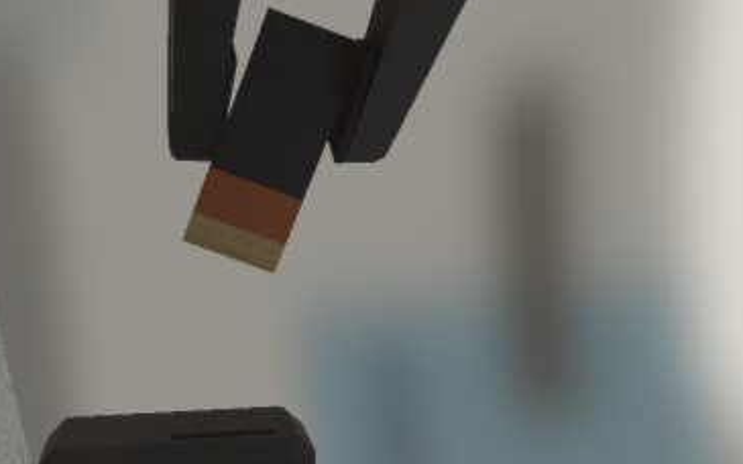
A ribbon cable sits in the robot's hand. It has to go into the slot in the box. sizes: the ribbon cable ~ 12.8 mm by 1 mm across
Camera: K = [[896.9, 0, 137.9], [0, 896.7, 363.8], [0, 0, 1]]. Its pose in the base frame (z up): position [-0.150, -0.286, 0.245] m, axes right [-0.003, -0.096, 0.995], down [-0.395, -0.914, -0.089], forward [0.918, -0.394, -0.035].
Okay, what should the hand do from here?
Tilt the ribbon cable's rear end 23° left, pivoting on its tip. Move the ribbon cable 1.8 mm left and 7.2 mm towards the camera. Then push it straight in.
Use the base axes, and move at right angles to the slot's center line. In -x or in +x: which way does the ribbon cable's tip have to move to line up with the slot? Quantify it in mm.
-x, 7.0 mm
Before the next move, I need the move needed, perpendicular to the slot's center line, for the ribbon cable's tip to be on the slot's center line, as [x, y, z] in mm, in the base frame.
[-7.0, 1.2, -2.3]
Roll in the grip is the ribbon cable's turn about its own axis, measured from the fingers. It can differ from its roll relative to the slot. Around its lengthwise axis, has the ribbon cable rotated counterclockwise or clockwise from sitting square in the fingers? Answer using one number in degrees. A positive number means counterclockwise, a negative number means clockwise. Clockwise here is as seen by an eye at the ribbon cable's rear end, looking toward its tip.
-9
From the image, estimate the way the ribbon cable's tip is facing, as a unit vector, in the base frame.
[-0.10, -0.90, -0.42]
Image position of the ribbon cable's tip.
(228, 256)
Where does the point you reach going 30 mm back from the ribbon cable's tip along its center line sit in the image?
(317, 26)
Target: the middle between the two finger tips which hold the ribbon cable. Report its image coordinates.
(273, 151)
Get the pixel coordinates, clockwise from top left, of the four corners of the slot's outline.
(168, 434), (272, 428), (274, 433), (168, 438)
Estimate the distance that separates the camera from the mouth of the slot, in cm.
11.7 cm
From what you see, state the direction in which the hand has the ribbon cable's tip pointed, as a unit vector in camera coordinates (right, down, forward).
[-0.33, 0.90, 0.27]
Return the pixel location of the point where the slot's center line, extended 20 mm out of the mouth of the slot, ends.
(214, 281)
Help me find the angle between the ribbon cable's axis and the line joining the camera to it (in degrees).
82°
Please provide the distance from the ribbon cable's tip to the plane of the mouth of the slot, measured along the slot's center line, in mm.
21.9 mm
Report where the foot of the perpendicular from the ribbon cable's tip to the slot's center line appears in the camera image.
(214, 265)
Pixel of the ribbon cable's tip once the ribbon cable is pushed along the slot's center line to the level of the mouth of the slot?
(233, 416)
